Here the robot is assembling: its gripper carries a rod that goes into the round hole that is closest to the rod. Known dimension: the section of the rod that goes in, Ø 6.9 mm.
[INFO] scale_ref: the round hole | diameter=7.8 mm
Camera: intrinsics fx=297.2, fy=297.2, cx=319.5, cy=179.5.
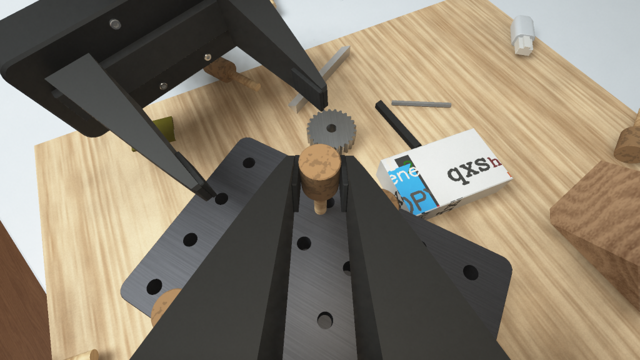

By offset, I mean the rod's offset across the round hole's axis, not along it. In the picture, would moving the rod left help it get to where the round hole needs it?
No
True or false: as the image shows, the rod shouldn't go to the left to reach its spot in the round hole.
True
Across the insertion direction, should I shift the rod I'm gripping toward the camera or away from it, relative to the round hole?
I should shift it away from the camera.
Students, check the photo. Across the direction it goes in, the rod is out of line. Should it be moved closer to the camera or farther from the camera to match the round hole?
Farther
